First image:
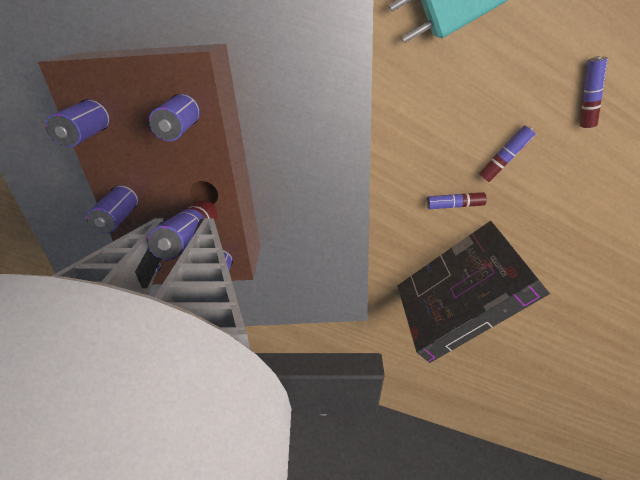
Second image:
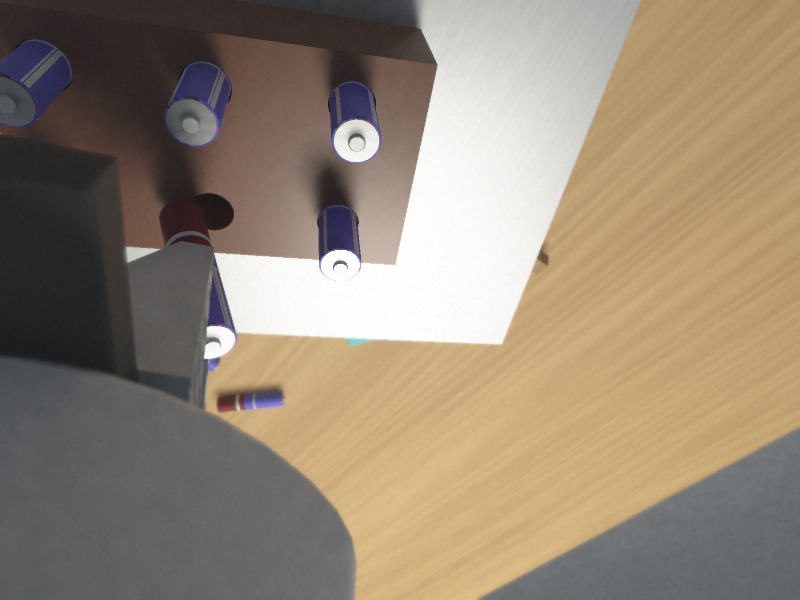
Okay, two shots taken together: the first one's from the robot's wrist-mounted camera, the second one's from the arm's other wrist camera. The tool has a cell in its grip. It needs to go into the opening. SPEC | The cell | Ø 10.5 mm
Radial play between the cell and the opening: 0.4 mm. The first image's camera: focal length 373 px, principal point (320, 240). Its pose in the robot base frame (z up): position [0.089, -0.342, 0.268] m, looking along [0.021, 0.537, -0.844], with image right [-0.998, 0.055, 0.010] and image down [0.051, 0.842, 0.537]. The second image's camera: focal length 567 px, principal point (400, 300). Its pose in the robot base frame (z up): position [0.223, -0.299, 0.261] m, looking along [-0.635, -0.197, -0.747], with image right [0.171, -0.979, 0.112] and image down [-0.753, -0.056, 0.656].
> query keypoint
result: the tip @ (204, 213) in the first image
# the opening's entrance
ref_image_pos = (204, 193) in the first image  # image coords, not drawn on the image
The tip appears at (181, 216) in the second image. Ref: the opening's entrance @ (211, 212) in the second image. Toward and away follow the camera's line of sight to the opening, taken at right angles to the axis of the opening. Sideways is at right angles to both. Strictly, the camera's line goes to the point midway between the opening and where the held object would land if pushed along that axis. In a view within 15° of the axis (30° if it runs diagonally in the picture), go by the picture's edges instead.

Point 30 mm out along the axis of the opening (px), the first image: (181, 232)
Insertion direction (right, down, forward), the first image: [-0.01, -0.54, 0.84]
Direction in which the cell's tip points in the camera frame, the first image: [-0.03, -0.27, 0.96]
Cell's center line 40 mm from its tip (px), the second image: (207, 328)
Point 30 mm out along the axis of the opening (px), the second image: (193, 285)
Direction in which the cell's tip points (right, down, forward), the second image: [-0.38, -0.67, 0.63]
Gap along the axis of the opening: 3.7 mm
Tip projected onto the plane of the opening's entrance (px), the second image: (184, 208)
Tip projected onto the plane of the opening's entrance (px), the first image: (207, 208)

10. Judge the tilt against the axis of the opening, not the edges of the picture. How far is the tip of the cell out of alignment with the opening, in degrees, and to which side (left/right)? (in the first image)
8 degrees, right

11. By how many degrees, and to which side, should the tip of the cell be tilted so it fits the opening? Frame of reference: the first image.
8° to the left

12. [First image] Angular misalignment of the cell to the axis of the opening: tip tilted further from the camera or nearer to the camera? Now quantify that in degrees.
Further, 15 degrees

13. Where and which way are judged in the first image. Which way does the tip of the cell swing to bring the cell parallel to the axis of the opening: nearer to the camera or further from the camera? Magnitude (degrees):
Nearer, 15 degrees

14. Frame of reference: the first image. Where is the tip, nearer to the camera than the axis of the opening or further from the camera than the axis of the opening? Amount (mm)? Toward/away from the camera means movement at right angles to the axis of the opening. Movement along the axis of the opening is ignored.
Further, 5.6 mm

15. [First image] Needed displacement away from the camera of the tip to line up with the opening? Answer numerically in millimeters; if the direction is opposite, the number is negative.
-5.6

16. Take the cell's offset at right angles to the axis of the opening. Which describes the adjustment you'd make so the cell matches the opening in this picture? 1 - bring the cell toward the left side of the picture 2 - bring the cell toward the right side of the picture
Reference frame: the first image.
1

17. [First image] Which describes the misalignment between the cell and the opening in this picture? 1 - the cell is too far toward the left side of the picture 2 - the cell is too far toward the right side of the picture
2
